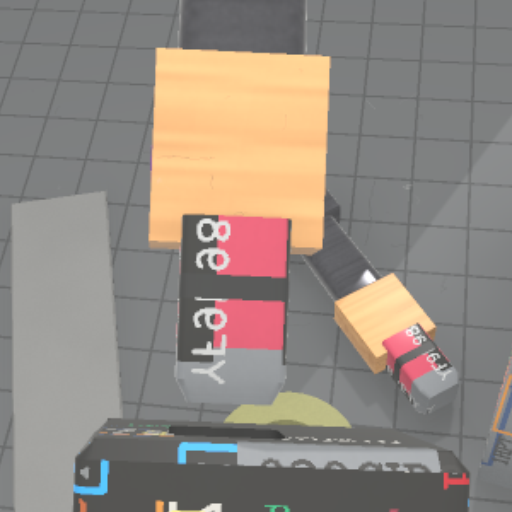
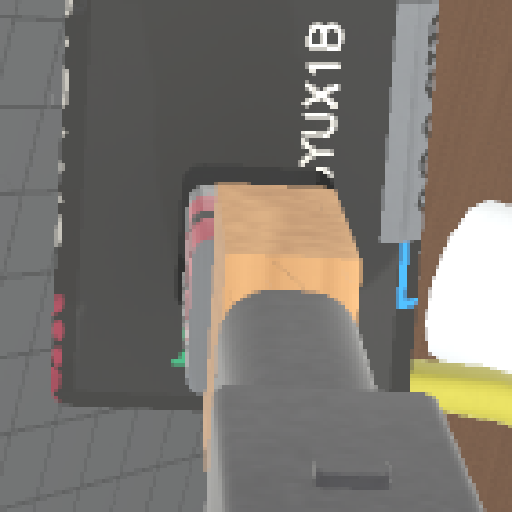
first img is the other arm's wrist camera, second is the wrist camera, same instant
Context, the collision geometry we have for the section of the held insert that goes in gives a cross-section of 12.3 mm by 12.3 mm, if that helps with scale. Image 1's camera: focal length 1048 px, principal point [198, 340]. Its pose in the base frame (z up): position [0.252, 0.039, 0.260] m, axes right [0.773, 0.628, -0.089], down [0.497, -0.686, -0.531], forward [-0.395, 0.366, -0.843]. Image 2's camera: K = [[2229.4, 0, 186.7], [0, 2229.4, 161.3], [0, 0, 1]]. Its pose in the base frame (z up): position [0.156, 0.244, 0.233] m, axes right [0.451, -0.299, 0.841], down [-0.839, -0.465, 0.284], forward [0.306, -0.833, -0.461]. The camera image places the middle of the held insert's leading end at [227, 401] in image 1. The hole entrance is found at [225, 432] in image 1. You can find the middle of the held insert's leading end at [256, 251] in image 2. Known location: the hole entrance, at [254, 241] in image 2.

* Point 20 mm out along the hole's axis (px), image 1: [232, 261]
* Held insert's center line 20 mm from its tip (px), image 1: [234, 230]
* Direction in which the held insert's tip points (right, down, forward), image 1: [-0.04, 1.00, 0.00]
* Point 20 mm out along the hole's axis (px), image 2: [267, 303]
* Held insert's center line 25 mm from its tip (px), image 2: [273, 335]
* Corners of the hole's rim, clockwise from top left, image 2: [182, 163], [336, 170], [325, 318], [174, 311]
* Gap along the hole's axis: 3.6 mm
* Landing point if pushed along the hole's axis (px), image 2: [254, 241]
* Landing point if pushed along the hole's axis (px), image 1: [225, 432]

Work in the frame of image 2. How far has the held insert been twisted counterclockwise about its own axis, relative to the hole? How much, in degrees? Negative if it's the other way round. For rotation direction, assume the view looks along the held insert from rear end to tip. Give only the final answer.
0

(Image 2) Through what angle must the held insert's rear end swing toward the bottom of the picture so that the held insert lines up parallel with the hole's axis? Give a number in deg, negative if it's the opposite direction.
0

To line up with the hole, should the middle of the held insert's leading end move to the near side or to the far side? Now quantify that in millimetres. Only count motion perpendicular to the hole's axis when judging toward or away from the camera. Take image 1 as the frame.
0.0 mm
